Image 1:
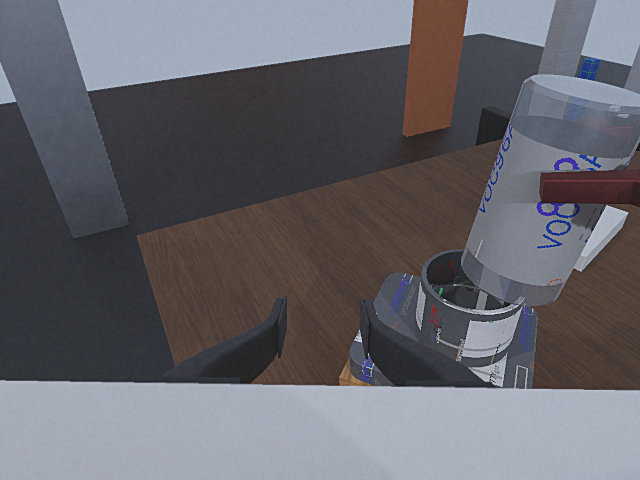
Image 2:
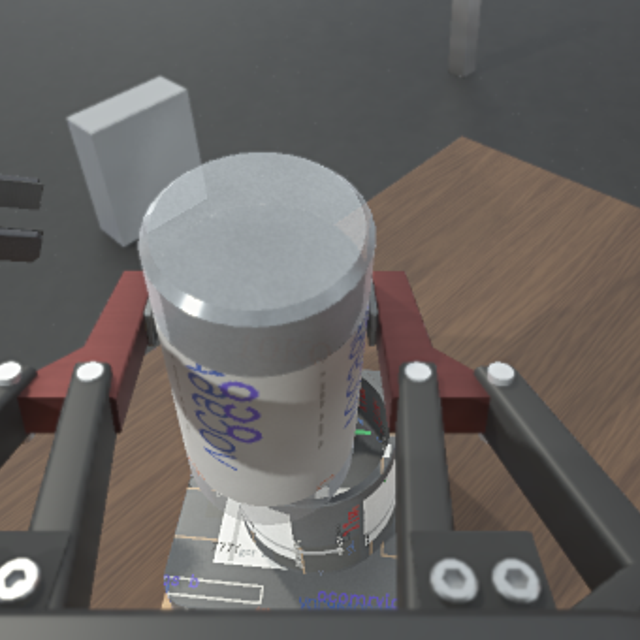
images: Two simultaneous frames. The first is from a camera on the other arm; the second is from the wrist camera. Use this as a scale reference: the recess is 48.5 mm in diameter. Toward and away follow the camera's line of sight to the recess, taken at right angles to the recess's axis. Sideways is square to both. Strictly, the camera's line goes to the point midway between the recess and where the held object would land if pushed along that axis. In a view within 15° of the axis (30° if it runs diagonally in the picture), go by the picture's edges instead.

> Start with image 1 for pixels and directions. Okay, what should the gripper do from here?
Swing the held container's top 7° left and 5° toward the camera, pivoting on its bottom. Shift the held container 15.7 mm left and 8.6 mm away from the camera. Then guide it straight in.

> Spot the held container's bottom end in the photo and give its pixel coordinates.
[507, 276]

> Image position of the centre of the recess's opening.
[472, 278]

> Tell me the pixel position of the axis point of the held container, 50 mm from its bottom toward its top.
[548, 184]

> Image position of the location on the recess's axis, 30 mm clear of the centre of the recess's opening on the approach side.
[483, 231]

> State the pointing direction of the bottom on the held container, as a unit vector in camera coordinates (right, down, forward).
[-0.11, 0.83, 0.54]

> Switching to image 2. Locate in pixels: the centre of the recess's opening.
[311, 424]

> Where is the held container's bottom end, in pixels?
[271, 443]

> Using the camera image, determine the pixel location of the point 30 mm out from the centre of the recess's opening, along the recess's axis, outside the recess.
[304, 360]

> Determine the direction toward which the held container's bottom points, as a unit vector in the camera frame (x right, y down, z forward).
[0.00, 0.73, 0.68]

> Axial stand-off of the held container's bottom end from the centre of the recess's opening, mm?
12.7 mm

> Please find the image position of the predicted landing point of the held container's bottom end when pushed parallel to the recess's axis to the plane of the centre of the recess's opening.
[275, 468]

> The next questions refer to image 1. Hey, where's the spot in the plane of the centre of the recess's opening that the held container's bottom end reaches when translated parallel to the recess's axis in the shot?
[502, 296]
